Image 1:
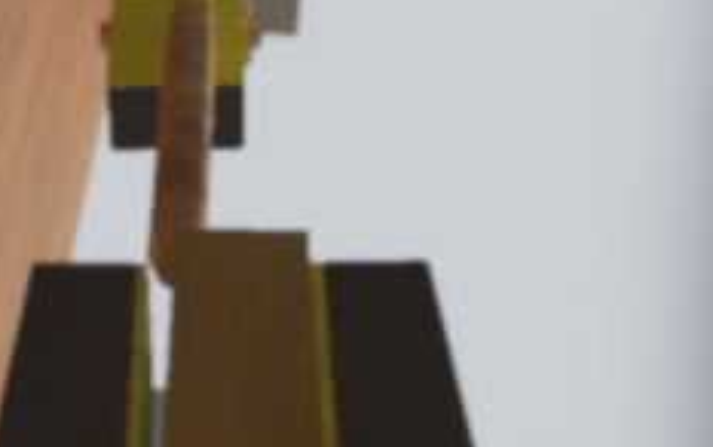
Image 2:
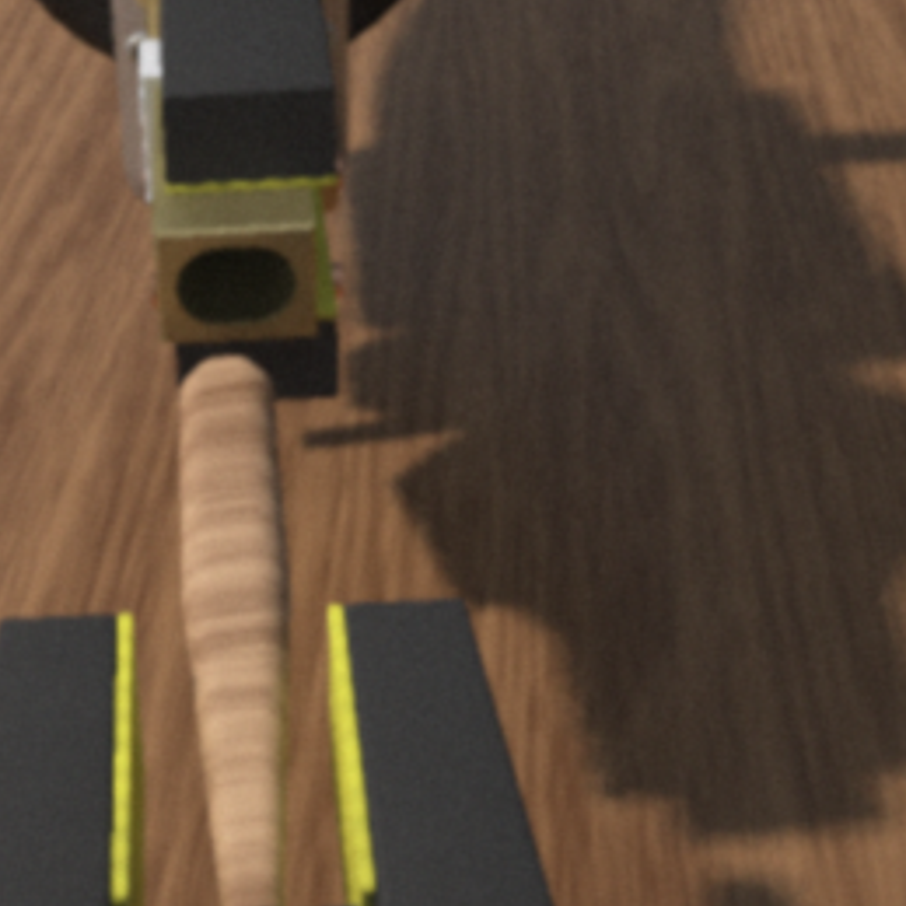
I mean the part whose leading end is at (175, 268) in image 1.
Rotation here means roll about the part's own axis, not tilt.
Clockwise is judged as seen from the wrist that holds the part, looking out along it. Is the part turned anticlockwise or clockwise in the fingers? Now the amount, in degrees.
Anticlockwise, 6°

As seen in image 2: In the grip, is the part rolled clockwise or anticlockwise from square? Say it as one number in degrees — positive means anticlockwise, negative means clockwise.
6
